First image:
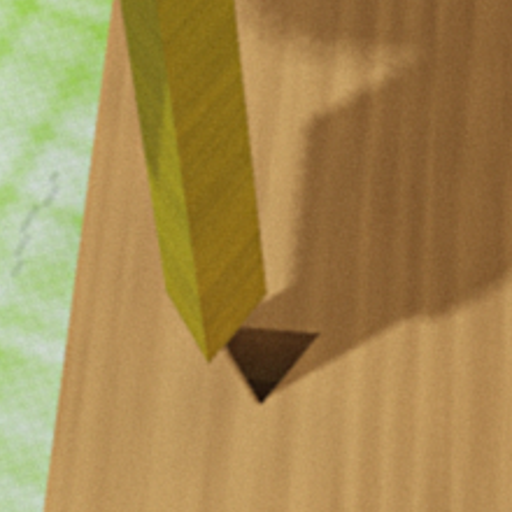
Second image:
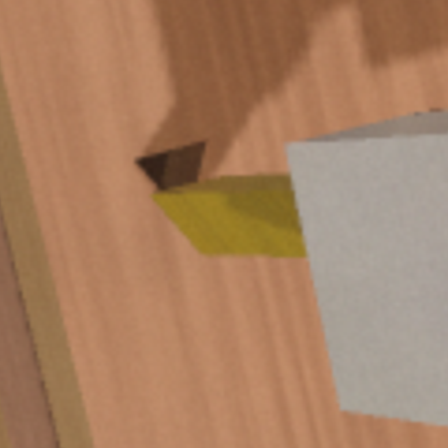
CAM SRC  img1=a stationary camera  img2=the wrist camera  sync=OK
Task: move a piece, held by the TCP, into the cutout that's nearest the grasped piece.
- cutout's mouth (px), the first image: (264, 354)
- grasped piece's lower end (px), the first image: (214, 318)
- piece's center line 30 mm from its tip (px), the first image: (177, 53)
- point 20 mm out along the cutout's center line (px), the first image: (279, 194)
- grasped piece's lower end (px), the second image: (189, 208)
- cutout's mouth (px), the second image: (176, 174)
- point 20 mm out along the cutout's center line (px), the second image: (289, 162)
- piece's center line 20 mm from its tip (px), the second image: (284, 206)
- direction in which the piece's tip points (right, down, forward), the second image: [-0.53, 0.00, 0.84]
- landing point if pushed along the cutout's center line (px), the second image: (147, 211)
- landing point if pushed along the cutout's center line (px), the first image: (210, 378)
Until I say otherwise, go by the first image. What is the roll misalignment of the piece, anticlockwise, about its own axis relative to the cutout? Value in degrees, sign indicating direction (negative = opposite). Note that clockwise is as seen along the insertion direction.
-1
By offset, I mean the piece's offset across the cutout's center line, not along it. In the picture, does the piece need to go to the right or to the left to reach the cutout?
It needs to go to the right.
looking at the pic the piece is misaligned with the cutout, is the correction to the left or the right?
to the right
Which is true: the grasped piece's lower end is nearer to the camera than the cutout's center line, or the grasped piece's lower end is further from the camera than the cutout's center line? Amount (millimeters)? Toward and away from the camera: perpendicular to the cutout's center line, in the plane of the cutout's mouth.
nearer, 2.8 mm
